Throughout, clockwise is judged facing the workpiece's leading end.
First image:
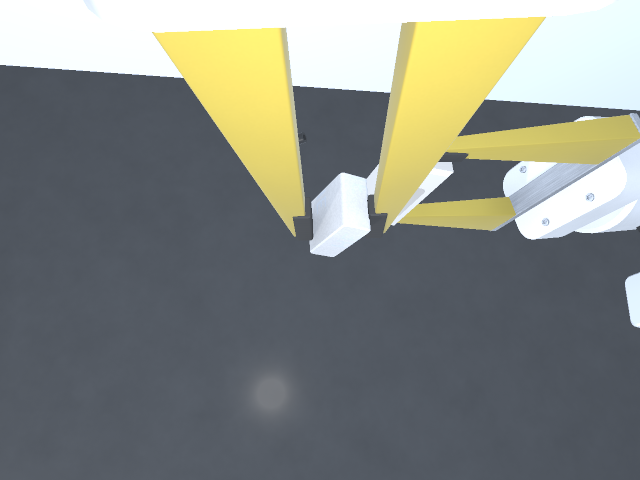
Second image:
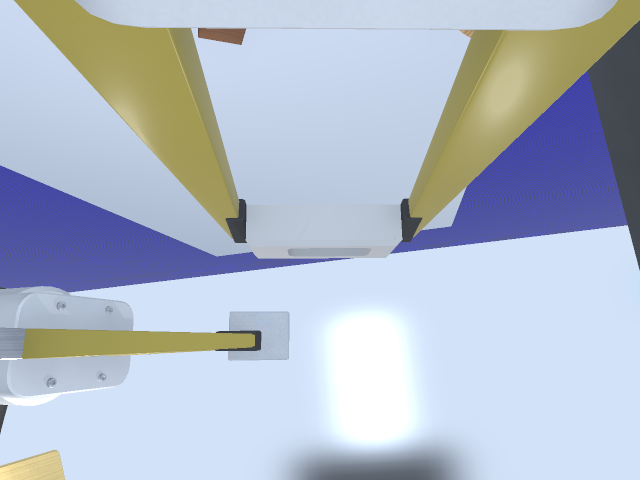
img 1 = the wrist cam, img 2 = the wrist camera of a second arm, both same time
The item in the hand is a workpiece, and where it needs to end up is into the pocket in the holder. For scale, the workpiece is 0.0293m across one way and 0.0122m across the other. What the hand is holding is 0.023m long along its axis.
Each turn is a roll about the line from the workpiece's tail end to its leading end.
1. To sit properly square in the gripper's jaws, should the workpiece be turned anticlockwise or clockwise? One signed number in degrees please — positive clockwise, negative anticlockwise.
29
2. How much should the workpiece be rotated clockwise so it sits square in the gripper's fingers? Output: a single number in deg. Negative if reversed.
29
